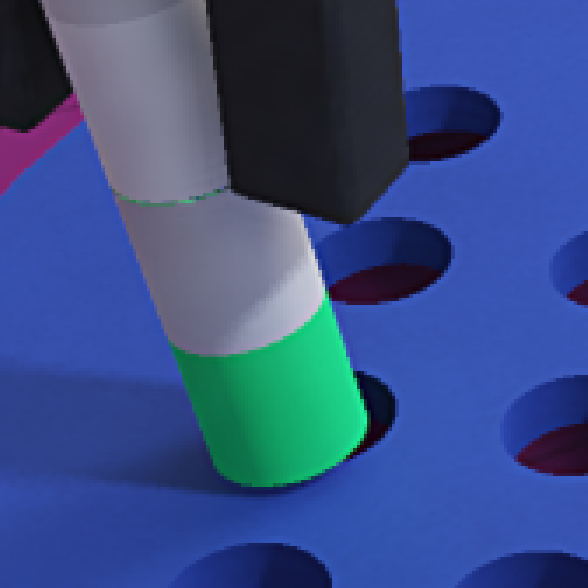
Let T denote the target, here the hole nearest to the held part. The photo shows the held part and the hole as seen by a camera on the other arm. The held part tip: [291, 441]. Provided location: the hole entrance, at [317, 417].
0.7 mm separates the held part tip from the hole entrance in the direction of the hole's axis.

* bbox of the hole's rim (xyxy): [237, 368, 397, 468]
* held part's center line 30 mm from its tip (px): [154, 49]
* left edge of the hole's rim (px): [237, 434]
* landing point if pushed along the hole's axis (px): [293, 448]
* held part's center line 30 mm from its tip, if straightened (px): [201, 53]

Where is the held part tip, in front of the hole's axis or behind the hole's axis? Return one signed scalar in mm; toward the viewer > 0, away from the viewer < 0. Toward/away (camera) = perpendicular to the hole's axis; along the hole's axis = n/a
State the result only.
3

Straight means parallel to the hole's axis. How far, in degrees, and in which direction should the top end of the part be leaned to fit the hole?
5° to the right

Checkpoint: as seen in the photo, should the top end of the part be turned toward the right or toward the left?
right

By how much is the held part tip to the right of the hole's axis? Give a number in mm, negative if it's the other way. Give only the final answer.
-2

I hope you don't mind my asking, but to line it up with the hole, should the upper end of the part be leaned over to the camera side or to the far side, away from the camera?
Camera side
